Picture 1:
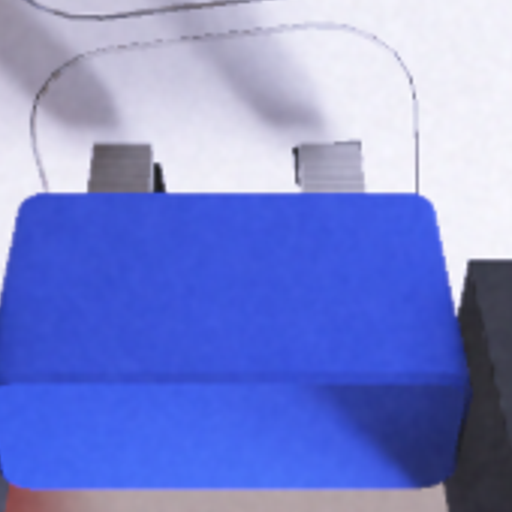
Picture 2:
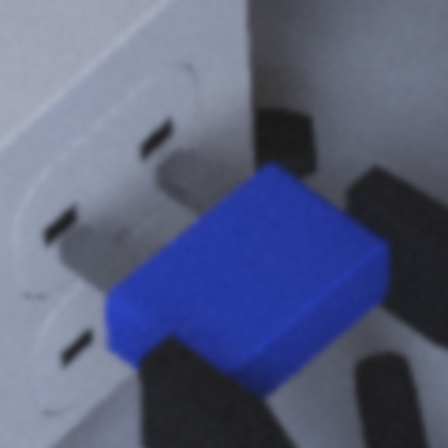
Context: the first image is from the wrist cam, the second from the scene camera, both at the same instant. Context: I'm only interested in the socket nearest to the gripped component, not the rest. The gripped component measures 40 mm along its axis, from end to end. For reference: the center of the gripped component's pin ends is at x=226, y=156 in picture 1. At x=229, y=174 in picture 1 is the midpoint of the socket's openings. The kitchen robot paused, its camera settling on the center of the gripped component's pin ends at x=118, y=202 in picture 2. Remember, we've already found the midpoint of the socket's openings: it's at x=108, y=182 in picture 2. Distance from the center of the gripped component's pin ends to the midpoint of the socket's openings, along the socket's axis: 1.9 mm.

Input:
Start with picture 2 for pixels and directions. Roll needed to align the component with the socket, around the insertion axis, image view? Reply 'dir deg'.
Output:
ccw 7
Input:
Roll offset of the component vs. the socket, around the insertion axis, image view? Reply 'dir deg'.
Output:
cw 7
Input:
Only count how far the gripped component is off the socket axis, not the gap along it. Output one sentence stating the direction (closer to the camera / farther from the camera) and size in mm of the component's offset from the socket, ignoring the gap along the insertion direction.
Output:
The component is 3 mm farther from the camera.
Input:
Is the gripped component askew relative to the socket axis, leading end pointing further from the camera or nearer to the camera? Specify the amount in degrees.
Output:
3° further
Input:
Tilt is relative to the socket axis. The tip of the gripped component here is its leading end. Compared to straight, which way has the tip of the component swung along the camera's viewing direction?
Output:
Away from the camera
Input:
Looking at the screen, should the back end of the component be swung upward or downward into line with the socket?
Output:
downward
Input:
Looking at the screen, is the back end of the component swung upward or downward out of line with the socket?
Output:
upward
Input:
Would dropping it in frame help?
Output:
No
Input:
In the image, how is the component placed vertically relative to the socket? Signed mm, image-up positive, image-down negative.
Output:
-2 mm
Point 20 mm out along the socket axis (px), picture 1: x=230, y=285
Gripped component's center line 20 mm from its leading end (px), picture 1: x=226, y=279
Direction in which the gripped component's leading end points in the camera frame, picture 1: [0.00, -0.71, 0.70]
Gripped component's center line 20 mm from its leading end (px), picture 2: x=211, y=269
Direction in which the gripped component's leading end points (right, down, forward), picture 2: [-0.77, -0.58, 0.27]
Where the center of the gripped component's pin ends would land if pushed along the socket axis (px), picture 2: x=109, y=195
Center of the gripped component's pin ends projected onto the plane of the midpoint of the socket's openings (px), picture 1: x=226, y=146
